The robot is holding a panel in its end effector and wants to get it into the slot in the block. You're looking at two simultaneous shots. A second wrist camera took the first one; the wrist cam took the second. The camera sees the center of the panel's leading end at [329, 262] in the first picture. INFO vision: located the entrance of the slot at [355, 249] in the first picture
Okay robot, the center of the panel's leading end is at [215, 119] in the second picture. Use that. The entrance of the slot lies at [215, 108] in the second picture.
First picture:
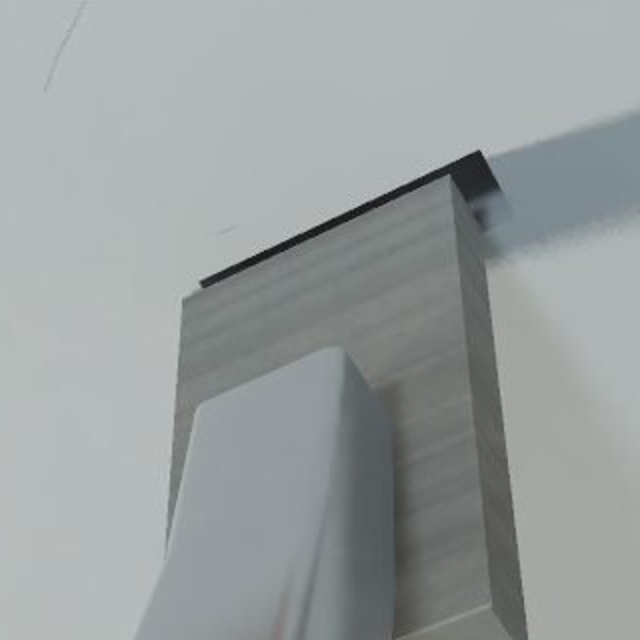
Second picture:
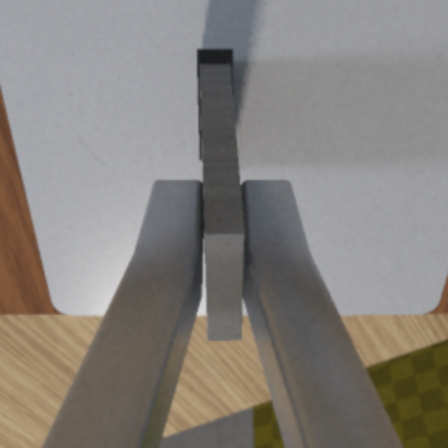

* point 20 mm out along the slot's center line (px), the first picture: [356, 401]
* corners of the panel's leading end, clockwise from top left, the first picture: [182, 297], [449, 172], [481, 227], [219, 346]
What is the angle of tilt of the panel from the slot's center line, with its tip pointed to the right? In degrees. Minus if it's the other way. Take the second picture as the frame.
-2
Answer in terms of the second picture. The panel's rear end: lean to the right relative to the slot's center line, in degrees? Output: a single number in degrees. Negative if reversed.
2
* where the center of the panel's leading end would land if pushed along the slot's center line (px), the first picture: [329, 261]
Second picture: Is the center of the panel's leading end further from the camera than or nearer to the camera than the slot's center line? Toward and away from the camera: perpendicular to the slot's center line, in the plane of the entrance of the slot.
further
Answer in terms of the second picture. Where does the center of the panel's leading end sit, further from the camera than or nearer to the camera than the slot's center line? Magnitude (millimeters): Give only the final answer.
further, 2.3 mm
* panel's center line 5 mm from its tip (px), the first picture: [330, 299]
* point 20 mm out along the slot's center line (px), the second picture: [214, 170]
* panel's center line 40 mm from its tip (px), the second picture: [222, 258]
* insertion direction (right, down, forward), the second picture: [-0.01, -0.72, 0.70]
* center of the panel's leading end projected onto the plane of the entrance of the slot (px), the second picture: [215, 118]
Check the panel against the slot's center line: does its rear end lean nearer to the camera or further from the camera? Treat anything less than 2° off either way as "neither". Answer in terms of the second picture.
neither
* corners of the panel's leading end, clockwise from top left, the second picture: [199, 63], [230, 63], [229, 168], [202, 168]
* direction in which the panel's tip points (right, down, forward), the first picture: [-0.03, -0.74, 0.67]
